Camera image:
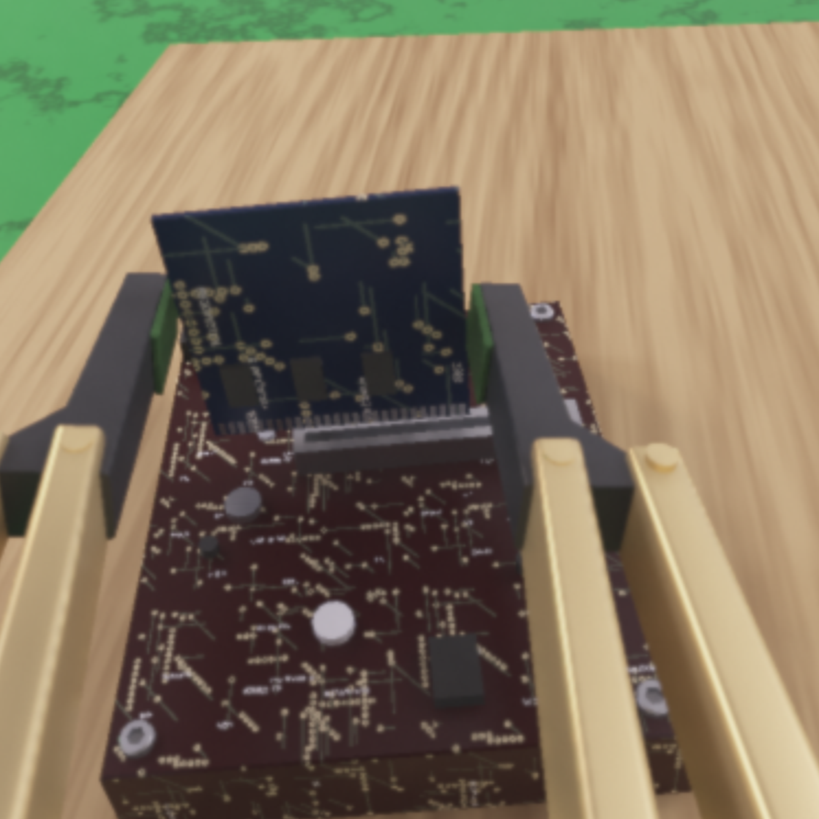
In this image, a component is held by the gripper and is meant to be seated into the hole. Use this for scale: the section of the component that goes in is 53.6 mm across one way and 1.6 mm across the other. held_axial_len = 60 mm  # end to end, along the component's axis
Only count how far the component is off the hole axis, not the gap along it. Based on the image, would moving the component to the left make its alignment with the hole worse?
Yes
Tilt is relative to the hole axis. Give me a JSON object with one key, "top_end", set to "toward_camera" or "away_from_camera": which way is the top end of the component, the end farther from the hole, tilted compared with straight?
{"top_end": "toward_camera"}
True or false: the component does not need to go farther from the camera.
True
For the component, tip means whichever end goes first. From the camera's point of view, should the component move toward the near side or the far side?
Toward the near side.
